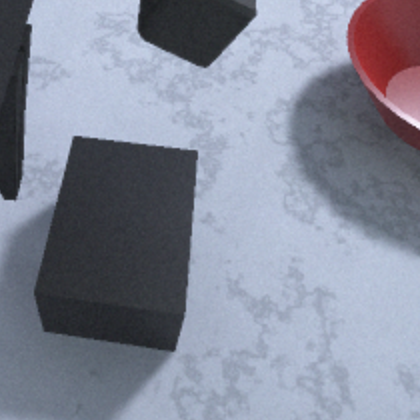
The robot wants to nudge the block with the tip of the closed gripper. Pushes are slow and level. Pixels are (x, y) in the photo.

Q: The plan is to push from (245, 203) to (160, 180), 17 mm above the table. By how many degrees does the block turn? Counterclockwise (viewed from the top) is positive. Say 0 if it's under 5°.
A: 20
